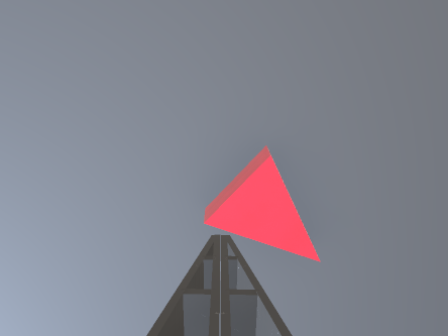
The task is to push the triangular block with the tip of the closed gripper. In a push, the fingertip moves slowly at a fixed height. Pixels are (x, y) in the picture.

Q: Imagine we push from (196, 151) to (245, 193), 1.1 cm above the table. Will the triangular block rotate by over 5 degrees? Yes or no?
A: No
